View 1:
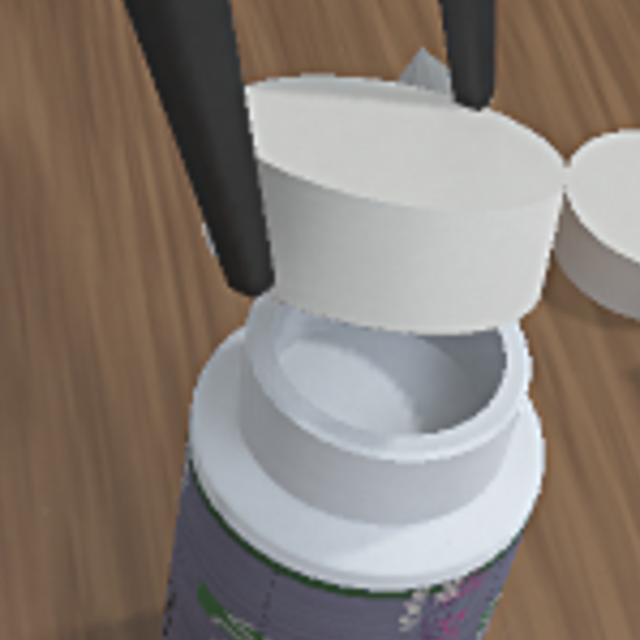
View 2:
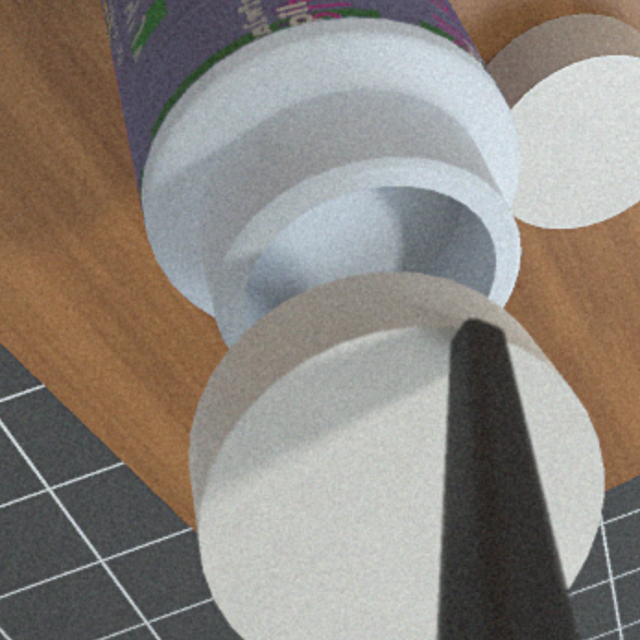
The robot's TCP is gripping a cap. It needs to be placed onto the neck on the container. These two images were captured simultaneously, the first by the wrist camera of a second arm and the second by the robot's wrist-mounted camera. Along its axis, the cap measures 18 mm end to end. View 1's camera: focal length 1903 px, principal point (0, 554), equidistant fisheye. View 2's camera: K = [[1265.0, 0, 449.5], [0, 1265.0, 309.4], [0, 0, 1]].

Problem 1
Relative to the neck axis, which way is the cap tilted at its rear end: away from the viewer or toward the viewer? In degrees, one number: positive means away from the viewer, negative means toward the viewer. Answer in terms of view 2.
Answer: -21.0

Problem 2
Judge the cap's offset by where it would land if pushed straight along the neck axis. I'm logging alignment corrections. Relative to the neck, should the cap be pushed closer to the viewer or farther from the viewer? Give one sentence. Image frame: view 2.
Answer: It should be pushed closer to the viewer.

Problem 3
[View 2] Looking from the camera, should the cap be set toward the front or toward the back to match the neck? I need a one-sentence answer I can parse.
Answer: It should be set toward the front.
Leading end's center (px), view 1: (373, 255)
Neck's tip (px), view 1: (390, 343)
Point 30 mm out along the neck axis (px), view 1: (424, 198)
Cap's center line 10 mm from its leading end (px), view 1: (385, 189)
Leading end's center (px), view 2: (378, 446)
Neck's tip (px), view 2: (373, 289)
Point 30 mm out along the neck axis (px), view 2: (434, 453)
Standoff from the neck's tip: 22.5 mm
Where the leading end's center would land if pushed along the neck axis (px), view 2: (338, 325)
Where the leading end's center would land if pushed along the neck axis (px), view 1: (350, 361)
